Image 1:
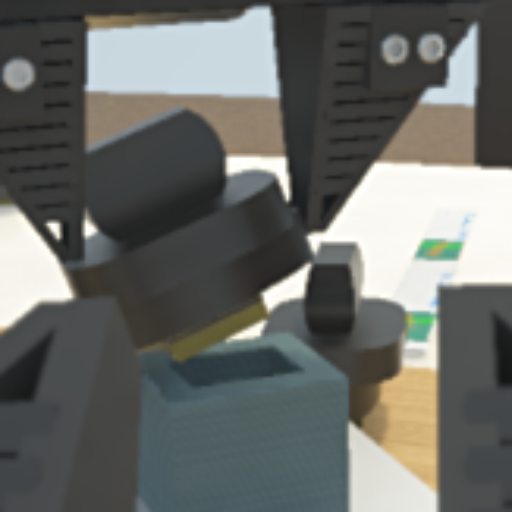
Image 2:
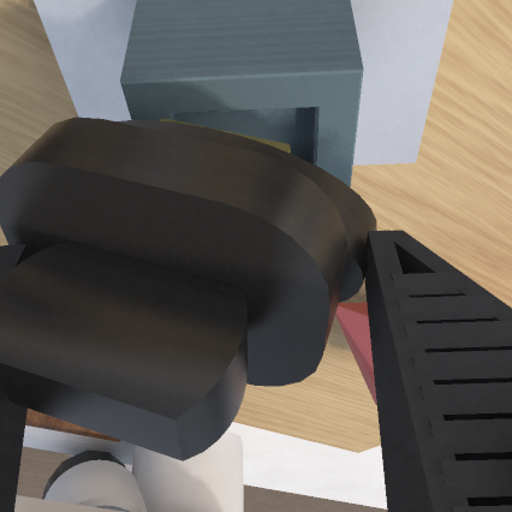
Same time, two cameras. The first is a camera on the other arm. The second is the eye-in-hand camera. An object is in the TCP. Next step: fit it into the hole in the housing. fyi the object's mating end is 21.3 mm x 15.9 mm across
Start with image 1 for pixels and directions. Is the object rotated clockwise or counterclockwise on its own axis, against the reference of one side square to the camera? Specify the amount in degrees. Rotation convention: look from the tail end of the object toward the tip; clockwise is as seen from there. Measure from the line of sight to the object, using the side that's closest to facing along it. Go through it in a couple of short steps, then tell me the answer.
Across its tip, its midline runs from (170, 355) to (258, 312)
Square to the camera, that would run from (169, 353) to (260, 314)
So it's rolled about 10° counterclockwise
Answer: 10 degrees counterclockwise

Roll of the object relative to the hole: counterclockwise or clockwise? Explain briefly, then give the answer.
Across its tip, its midline runs from (170, 355) to (258, 312)
Matched to the hole, that would run from (171, 355) to (257, 312)
So it's rolled about 2° clockwise
Answer: Clockwise

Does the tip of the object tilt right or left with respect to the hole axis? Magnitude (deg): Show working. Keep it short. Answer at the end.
Tip at (214, 333)
30 mm back along its center line: (158, 200)
If it were straight, that would be at (210, 190)
The difference has a component of 52.2 px left
At about 4.99 px/mm, that's 52.2 / 4.99 = 10.5 mm
Its tail end leans asin(10.5 / 30) = 20° that way, so its tip points right
Answer: 20 degrees right

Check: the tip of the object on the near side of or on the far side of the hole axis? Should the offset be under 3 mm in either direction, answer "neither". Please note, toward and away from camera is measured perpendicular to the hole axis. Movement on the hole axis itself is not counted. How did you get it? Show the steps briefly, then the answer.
Image 1: tip at (214, 333), hole at (234, 365)
Image 2: tip at (227, 169), hole at (247, 151)
Let g be the gap along the axis, d the offset away from image 1's camera, and s the offset to the right in image 1
s ≈ -3.8 mm
In image 1 it looks 6.5 mm out along the axis: 0.94 g + 0.34 d = 6.5
In image 2 it looks 2.9 mm out along the axis: 0.7 g - 0.69 d + 0.18 s = 2.9
Solving: g = 6.4 mm, d = 1.3 mm
Answer: neither

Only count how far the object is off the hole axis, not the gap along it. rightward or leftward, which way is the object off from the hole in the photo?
leftward

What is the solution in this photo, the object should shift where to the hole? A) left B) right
B

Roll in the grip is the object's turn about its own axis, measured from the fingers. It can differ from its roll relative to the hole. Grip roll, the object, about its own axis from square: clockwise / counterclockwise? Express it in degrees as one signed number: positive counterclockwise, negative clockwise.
-4
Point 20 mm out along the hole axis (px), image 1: (231, 271)
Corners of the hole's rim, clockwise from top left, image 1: (168, 359), (271, 345), (302, 370), (194, 387)
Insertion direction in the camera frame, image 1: [-0.01, 0.96, 0.28]
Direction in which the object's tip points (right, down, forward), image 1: [0.34, 0.90, 0.28]
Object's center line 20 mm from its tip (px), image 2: (177, 253)
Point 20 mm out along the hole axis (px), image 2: (247, 244)
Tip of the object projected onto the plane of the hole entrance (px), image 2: (228, 141)
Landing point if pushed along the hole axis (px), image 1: (215, 363)

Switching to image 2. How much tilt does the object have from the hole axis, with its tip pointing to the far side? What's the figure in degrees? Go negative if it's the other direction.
7
